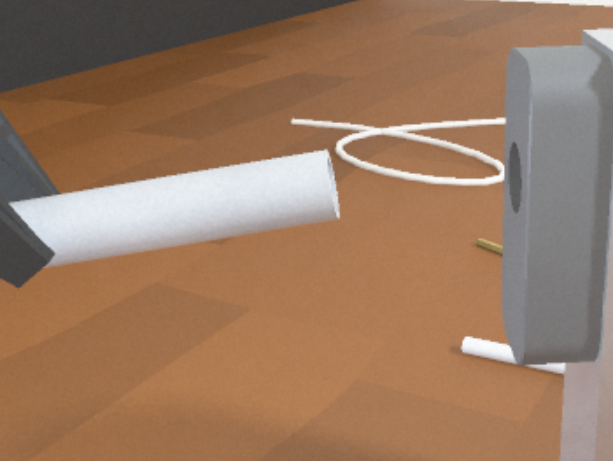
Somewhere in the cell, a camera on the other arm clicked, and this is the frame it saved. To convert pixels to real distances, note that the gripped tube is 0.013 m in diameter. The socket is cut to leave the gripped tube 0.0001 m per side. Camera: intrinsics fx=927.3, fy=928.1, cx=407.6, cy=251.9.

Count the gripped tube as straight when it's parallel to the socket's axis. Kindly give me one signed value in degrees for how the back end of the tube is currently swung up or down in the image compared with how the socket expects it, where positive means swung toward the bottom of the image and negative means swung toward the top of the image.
+7°
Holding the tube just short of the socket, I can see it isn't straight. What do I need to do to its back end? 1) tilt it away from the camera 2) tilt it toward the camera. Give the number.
2
